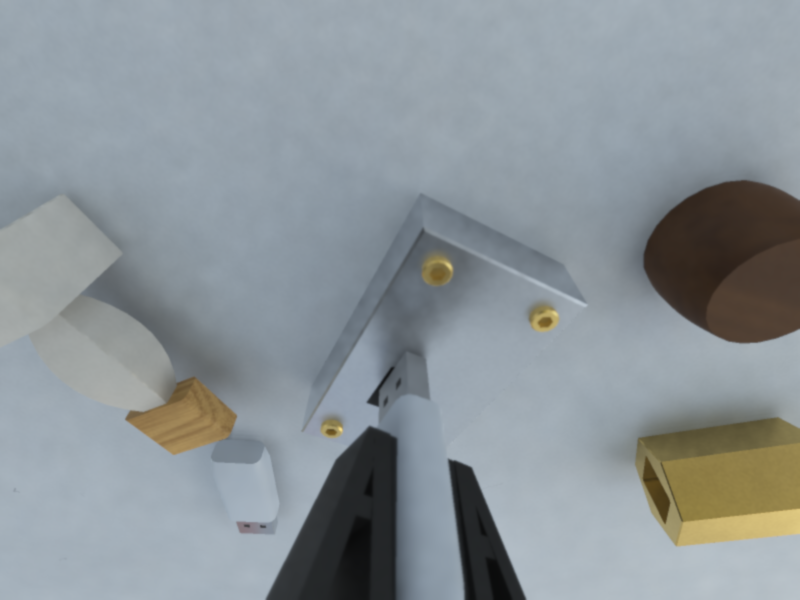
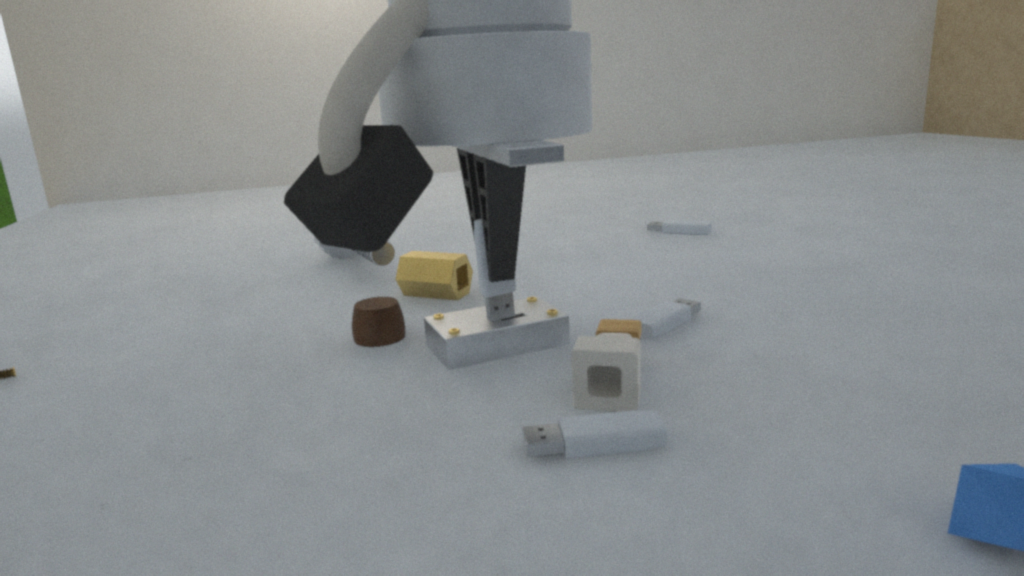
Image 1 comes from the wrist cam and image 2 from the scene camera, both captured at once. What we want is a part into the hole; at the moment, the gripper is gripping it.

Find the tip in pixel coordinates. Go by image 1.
(402, 374)
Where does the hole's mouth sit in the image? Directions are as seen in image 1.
(388, 388)
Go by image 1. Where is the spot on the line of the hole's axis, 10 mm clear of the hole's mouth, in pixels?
(387, 430)
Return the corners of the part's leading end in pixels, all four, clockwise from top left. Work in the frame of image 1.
(406, 350), (426, 358), (398, 397), (378, 390)
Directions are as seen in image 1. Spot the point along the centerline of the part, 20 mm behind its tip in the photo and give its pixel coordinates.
(404, 465)
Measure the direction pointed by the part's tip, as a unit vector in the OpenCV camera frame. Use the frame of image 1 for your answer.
[-0.01, -0.57, 0.82]
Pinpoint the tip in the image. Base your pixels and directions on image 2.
(501, 317)
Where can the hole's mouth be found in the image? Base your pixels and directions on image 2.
(512, 316)
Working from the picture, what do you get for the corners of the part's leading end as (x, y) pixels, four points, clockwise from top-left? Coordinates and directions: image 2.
(486, 319), (511, 313), (515, 316), (490, 322)
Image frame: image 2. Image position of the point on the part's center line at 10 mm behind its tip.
(499, 296)
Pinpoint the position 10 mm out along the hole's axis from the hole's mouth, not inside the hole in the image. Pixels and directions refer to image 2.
(511, 295)
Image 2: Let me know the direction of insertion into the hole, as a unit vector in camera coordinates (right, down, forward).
[0.05, 0.96, 0.29]
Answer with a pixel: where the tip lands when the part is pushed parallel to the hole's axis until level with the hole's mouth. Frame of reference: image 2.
(501, 318)
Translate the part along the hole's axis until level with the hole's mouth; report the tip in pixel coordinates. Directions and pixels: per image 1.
(402, 373)
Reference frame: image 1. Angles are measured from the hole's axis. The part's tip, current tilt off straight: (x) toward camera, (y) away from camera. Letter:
y
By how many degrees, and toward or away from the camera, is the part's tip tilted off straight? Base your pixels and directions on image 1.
2 degrees, away from the camera.
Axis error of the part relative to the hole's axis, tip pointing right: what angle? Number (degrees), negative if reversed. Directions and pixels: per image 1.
-1
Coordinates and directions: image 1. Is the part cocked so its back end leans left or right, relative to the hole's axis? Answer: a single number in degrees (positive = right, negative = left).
1
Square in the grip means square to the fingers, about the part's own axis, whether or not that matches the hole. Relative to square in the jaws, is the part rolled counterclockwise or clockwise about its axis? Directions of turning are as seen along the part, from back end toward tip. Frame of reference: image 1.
counterclockwise
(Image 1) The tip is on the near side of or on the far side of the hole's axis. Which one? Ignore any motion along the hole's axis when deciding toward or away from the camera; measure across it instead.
near side
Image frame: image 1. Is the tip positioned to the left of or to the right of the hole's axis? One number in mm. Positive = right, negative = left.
2.6
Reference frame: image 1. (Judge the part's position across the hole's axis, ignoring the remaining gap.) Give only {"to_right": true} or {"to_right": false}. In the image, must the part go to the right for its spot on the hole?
{"to_right": false}
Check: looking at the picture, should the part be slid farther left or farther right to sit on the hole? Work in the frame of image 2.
Farther right
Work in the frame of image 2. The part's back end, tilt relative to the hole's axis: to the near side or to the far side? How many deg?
1° to the near side
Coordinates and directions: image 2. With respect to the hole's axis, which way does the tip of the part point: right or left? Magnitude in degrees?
2° right
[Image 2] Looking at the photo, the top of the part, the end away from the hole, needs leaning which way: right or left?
right
